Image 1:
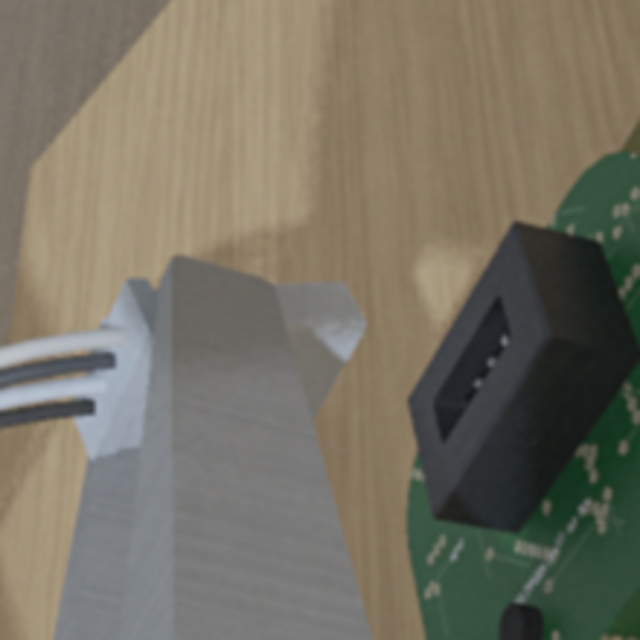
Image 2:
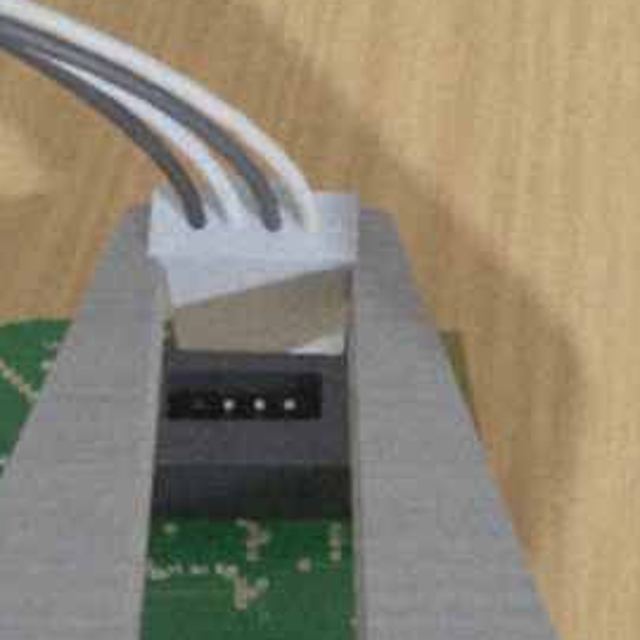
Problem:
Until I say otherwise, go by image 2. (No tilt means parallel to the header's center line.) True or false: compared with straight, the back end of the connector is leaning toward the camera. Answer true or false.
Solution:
true
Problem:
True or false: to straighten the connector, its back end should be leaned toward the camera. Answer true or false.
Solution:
false
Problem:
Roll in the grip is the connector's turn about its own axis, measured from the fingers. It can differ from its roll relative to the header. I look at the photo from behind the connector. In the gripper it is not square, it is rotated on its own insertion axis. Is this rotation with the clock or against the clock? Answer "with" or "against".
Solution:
with
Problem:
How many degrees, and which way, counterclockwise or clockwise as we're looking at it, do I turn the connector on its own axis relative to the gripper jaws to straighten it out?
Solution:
2 degrees counterclockwise
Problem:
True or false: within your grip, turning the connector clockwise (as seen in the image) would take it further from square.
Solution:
True
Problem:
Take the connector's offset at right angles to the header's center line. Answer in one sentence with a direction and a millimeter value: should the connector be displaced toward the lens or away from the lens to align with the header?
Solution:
It should be displaced 5 mm away from the lens.
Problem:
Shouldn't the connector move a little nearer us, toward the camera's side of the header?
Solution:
No
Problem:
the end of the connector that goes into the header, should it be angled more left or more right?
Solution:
left
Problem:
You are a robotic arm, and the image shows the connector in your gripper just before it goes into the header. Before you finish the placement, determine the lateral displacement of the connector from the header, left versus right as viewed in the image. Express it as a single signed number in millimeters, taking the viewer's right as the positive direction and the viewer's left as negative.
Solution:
+2 mm
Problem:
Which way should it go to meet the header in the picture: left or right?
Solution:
Left
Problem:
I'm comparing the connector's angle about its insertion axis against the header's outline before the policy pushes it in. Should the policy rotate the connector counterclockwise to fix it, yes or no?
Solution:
Yes.
